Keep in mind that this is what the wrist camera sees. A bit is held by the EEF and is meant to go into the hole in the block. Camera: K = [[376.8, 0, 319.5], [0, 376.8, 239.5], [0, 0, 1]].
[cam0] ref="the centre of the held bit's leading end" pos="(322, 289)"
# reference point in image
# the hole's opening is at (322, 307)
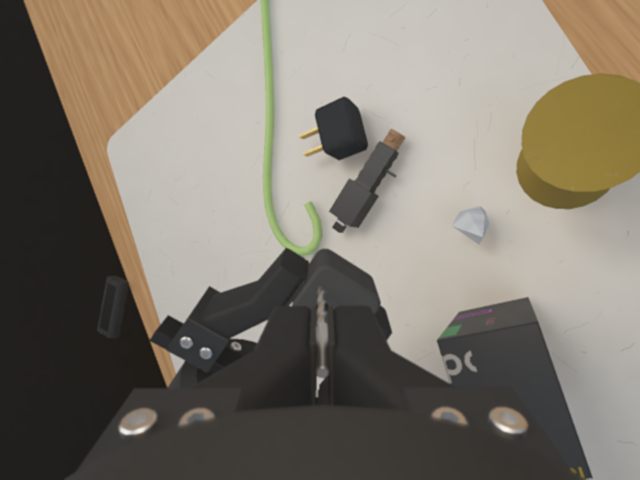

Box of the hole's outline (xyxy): [316, 302, 328, 313]
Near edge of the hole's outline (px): (322, 302)
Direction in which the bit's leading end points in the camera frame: [0.00, -0.27, 0.96]
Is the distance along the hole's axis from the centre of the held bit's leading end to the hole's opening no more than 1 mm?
Yes
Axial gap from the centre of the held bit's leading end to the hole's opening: 0 mm
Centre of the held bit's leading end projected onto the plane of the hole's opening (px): (322, 289)
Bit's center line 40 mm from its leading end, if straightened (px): (322, 358)
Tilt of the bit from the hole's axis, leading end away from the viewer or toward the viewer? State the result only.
Away
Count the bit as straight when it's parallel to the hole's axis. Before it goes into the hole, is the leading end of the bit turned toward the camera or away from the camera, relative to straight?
away
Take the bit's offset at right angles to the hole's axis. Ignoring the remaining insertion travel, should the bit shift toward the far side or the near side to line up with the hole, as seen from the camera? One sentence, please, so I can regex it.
It should shift toward the far side.
